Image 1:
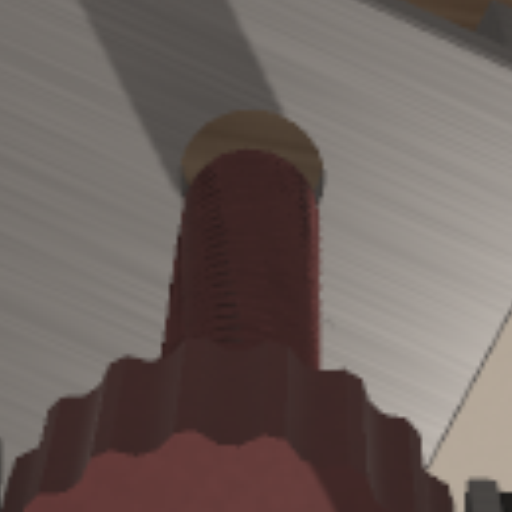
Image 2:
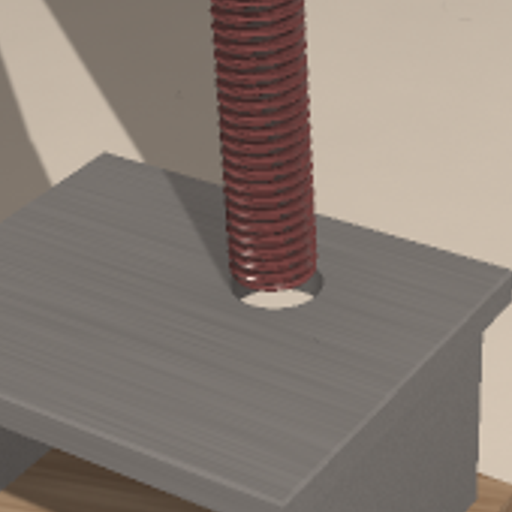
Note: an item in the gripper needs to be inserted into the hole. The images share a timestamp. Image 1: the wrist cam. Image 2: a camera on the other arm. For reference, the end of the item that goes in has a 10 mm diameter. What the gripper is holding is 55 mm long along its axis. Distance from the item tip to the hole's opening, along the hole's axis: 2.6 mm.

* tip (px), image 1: (250, 211)
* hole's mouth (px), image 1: (251, 178)
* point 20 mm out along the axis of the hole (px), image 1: (249, 294)
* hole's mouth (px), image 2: (276, 282)
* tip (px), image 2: (273, 269)
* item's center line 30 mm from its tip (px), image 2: (258, 20)
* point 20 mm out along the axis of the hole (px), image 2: (270, 124)
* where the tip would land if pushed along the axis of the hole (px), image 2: (274, 289)
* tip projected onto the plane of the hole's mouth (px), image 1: (251, 197)

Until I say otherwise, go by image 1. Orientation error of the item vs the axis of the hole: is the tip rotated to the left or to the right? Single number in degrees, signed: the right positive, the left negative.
1

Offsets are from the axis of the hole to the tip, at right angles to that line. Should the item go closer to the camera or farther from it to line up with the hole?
Closer

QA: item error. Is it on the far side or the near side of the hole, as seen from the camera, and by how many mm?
Far side, 1 mm
